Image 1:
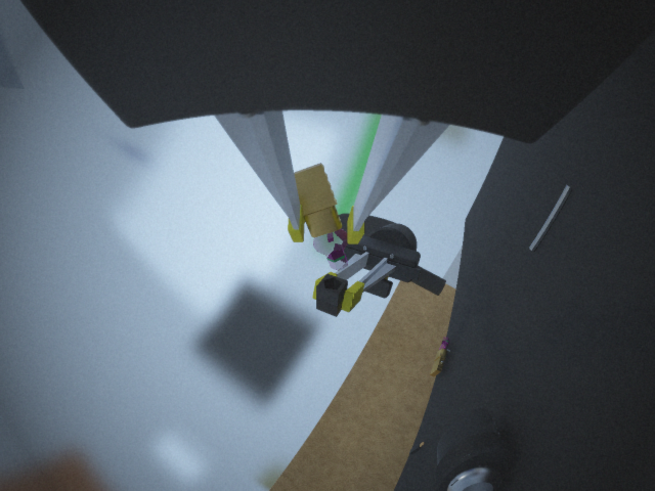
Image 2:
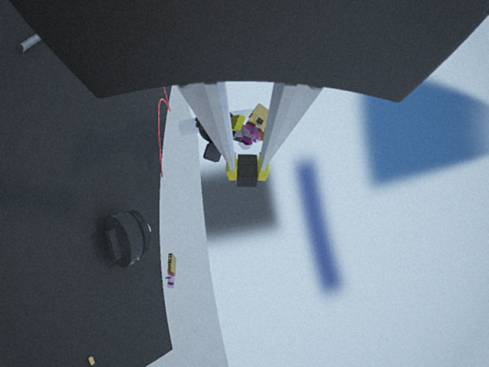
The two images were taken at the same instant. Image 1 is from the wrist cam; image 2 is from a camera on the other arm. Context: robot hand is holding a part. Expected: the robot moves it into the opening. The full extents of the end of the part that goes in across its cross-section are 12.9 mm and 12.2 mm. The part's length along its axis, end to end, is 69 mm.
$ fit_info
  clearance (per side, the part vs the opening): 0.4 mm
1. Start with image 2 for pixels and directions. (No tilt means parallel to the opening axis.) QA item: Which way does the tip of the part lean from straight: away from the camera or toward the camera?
The tip leans 5.3° toward the camera.
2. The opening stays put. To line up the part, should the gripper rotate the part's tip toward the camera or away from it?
Rotate the tip 5.3° away from the camera.
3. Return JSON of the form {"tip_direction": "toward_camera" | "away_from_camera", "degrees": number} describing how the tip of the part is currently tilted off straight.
{"tip_direction": "toward_camera", "degrees": 5.3}
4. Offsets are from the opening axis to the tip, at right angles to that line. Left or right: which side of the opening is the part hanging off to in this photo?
left
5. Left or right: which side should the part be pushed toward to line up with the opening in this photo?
right
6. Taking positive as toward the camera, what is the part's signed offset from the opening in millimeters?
+4 mm
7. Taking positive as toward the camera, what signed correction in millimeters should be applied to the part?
-4 mm
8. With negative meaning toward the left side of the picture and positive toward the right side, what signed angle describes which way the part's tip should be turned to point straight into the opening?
+21.2°
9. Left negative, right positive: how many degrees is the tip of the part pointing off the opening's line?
-21.2°
